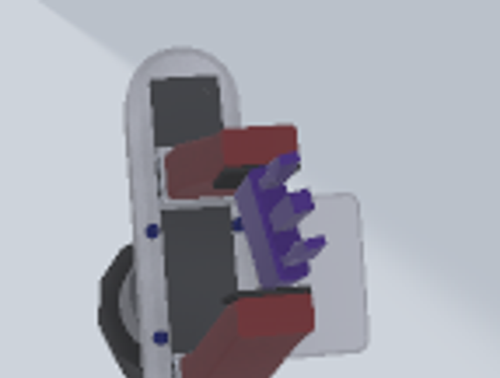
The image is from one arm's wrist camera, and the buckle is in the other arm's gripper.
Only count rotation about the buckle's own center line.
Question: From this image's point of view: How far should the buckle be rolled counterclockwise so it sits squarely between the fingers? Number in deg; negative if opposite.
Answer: -11
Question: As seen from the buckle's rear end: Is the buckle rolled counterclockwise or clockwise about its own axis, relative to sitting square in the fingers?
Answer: clockwise
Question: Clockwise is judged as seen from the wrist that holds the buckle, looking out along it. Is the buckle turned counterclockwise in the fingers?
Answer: no
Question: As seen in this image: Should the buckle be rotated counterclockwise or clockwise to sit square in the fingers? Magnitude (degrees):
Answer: clockwise, 11°
